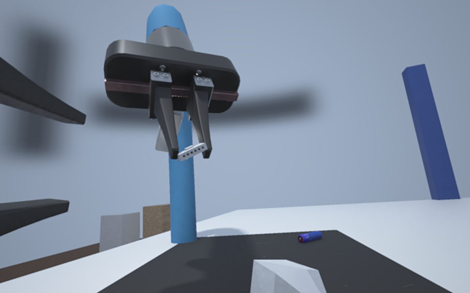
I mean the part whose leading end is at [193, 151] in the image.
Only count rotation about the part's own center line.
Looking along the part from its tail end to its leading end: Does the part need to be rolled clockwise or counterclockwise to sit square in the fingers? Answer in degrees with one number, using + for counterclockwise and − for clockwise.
25
